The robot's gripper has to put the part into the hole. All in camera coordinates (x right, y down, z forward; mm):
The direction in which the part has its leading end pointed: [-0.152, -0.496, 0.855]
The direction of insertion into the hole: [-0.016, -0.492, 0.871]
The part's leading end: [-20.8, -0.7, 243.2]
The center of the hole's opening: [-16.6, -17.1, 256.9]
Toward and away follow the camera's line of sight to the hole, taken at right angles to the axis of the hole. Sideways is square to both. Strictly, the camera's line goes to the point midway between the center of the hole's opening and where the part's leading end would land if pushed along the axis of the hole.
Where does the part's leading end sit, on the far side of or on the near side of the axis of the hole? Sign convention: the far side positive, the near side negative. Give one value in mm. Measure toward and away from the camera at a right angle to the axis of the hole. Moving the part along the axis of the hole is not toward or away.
8.0
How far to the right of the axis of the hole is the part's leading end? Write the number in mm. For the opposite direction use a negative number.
-3.6
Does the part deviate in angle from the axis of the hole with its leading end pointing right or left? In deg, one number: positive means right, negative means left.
-8
